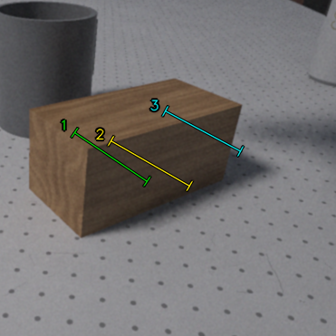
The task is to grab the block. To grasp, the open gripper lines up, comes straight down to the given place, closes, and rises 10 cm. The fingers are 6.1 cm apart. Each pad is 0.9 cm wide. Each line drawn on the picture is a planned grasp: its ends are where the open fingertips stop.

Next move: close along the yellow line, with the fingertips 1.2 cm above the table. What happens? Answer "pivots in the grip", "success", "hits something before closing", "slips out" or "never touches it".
success
